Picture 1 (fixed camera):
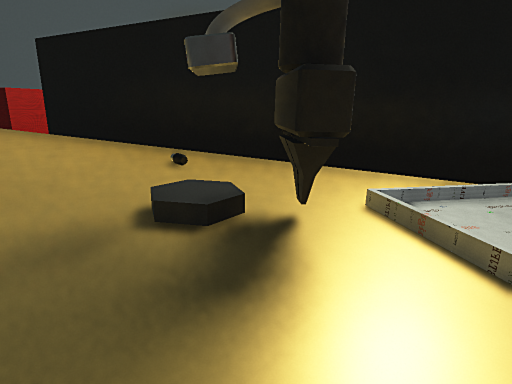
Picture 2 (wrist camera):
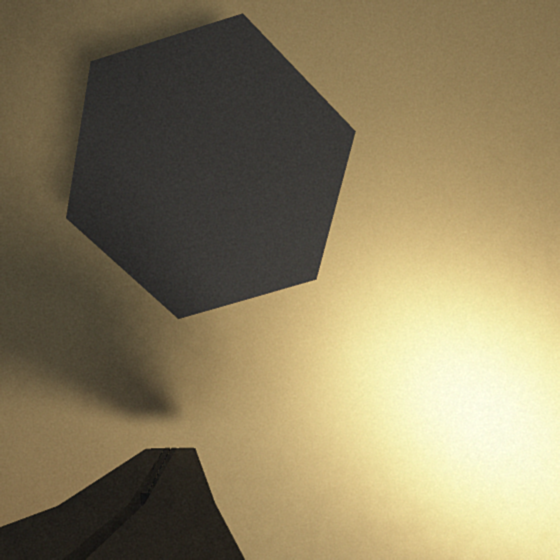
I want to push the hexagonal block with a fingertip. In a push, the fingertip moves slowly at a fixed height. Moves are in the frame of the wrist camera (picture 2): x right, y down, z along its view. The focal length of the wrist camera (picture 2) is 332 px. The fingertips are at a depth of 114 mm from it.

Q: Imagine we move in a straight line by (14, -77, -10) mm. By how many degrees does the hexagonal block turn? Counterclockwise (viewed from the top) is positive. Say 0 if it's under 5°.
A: 0
